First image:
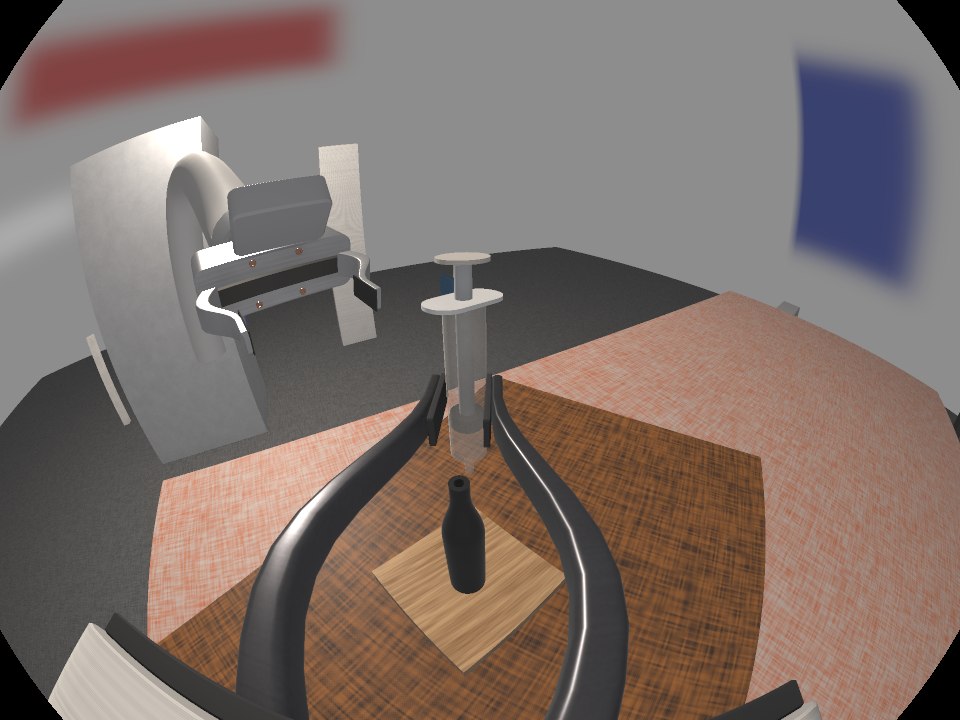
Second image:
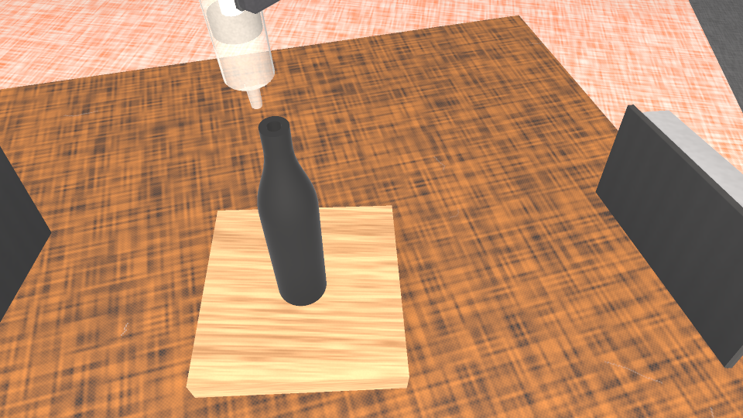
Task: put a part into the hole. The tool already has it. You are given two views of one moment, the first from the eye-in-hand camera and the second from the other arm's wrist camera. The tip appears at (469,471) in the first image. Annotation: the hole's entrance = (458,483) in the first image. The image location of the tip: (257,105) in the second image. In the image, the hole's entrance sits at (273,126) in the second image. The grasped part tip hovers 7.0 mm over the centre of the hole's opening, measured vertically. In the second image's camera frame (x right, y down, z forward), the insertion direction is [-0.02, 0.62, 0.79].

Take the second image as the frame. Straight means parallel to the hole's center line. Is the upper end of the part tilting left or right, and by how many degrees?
Left, 2.0 degrees

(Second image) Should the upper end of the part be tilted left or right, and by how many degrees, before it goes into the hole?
Right, 2.0 degrees

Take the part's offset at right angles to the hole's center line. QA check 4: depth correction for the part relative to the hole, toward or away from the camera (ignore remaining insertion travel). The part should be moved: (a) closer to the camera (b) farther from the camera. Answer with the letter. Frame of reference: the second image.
a

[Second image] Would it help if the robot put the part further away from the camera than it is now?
No

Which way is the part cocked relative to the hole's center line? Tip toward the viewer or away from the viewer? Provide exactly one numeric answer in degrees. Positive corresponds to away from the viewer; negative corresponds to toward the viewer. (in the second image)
1.0

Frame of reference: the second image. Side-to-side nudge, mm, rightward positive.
4.2 mm

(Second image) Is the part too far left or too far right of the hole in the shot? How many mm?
Left, 4.2 mm
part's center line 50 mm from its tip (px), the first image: (465,377)
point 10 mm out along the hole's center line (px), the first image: (457,468)
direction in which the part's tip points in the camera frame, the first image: [0.01, 0.90, 0.44]
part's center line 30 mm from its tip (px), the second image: (236,23)
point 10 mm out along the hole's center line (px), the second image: (269,103)
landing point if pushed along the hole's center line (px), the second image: (260,121)
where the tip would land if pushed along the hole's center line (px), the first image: (469,480)

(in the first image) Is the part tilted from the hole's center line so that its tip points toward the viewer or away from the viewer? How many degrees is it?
toward, 2.2 degrees

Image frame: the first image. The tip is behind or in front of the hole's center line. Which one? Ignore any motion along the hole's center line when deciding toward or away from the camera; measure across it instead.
behind

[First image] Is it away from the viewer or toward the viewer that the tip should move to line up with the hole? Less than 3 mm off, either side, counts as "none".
none
